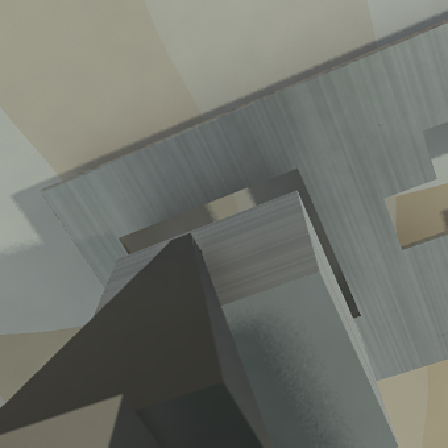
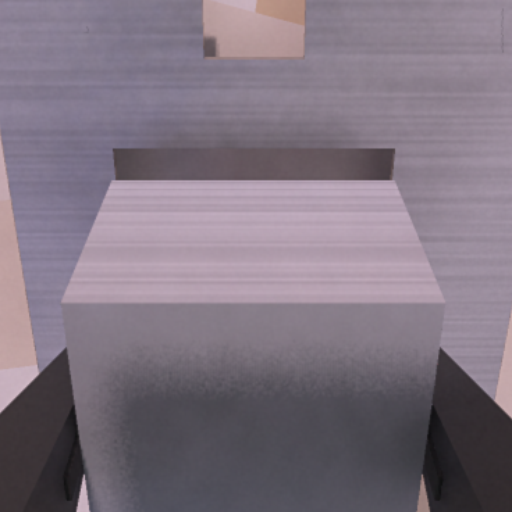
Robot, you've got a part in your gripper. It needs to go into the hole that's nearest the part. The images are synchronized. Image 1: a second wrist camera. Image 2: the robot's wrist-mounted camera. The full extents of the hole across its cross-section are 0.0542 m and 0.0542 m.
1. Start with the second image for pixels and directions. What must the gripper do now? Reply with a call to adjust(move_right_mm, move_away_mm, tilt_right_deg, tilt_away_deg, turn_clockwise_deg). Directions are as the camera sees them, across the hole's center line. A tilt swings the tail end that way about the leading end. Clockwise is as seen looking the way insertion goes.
adjust(0.2, -0.3, 0, 0, 0)
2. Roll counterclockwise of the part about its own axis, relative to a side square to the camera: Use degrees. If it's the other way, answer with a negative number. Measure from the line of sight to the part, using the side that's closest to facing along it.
0
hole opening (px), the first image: (244, 278)
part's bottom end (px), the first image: (243, 298)
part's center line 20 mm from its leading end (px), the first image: (244, 360)
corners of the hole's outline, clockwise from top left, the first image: (118, 238), (297, 168), (361, 315), (200, 369)
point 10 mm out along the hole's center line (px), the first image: (244, 303)
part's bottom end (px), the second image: (253, 293)
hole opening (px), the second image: (253, 264)
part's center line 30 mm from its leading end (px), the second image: (253, 436)
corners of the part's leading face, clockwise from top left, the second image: (111, 180), (394, 180), (374, 391), (131, 391)
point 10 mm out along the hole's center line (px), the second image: (254, 298)
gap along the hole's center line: 8.3 mm
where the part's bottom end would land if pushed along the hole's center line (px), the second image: (253, 265)
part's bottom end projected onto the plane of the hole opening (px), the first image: (243, 278)
